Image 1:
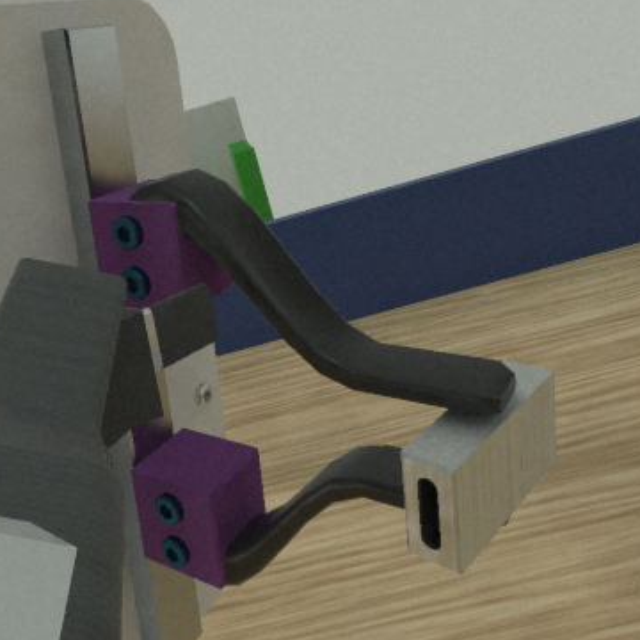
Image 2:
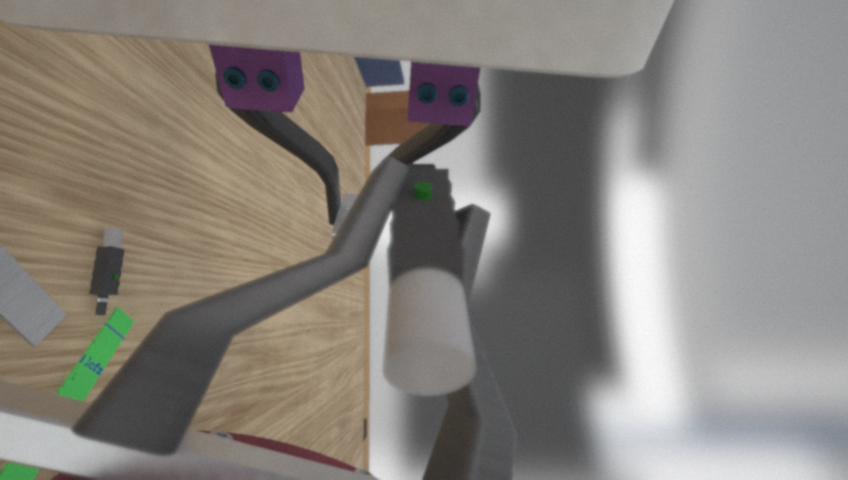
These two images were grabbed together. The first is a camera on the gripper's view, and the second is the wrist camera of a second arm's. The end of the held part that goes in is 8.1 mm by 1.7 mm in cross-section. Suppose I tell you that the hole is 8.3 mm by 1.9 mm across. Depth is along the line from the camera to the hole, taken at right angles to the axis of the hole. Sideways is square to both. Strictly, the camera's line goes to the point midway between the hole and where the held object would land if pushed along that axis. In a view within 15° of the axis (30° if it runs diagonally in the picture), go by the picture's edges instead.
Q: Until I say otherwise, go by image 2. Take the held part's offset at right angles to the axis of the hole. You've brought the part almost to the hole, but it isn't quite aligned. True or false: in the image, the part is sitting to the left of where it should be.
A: False
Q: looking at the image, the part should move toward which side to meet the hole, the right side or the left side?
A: the left side
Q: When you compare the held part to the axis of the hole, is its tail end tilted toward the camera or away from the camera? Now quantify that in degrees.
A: 0 degrees
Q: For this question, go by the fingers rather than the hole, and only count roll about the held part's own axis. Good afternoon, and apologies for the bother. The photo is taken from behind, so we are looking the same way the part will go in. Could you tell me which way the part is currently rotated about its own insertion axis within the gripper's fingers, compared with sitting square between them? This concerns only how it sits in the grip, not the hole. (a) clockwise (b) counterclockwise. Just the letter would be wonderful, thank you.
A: b
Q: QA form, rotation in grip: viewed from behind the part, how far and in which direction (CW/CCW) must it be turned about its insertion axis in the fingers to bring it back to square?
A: 32° CW
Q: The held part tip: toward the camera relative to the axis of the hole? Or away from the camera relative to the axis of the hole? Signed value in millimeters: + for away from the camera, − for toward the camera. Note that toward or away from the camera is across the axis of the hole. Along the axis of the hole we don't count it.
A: -30
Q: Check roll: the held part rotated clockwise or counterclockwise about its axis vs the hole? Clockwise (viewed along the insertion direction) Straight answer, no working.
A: counterclockwise
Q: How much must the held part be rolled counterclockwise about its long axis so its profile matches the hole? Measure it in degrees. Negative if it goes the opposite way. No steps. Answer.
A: -5
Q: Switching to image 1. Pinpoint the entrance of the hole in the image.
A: [429, 514]
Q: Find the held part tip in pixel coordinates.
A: [209, 311]
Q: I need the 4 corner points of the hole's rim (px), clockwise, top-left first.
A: [418, 478], [435, 484], [439, 549], [423, 543]
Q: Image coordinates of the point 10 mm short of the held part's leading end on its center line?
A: [153, 339]
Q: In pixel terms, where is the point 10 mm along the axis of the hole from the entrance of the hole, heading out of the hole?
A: [380, 564]
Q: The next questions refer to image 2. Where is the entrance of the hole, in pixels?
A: [352, 243]
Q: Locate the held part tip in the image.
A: [420, 166]
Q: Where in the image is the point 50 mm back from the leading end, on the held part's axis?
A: [425, 288]
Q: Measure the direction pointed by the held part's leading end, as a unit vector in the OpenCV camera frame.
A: [-0.02, -0.56, 0.83]
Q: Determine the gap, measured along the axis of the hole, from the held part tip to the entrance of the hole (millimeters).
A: 2 mm
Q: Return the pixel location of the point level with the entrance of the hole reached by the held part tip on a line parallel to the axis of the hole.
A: [420, 163]
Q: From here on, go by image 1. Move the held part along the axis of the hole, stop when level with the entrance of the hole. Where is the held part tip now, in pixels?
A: [220, 306]
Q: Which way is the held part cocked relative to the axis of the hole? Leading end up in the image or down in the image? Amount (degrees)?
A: 0 degrees
